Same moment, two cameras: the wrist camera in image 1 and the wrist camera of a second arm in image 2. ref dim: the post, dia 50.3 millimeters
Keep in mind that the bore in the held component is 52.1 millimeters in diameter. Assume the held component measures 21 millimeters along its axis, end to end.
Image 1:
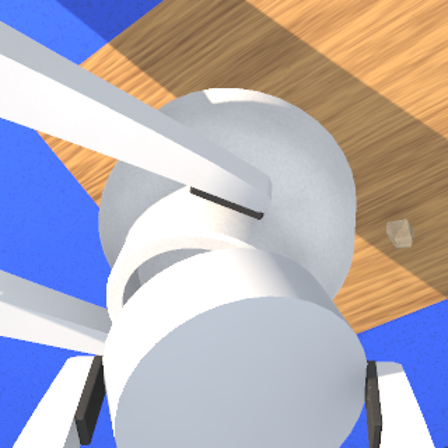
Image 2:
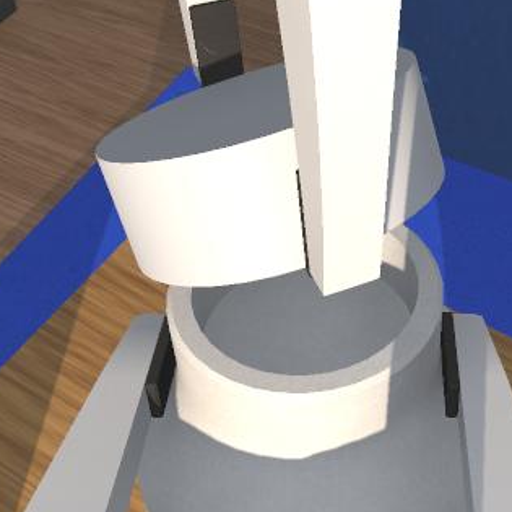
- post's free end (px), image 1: (202, 314)
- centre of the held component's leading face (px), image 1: (223, 352)
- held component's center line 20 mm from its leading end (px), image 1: (246, 405)
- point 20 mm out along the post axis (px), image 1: (185, 371)
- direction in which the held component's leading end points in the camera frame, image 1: [-0.32, -0.45, 0.83]
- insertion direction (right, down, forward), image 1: [0.10, -0.56, 0.82]
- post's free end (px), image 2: (305, 283)
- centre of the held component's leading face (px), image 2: (292, 208)
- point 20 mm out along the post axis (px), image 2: (300, 200)
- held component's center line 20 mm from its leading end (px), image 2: (258, 104)
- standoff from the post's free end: 12 mm
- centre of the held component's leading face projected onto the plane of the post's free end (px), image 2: (295, 256)
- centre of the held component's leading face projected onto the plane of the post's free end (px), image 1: (231, 319)
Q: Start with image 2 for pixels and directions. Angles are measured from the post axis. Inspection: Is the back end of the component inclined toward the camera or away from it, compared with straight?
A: The back end is inclined 22° away from the camera.
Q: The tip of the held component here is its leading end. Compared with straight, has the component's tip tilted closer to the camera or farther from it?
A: Closer to the camera.
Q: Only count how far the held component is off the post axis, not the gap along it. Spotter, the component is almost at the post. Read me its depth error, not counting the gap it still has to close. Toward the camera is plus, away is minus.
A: -7 mm
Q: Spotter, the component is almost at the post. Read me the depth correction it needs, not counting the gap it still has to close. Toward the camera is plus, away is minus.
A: +7 mm
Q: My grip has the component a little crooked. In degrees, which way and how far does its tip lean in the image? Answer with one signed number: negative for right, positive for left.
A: -13°
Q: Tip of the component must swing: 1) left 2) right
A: 1
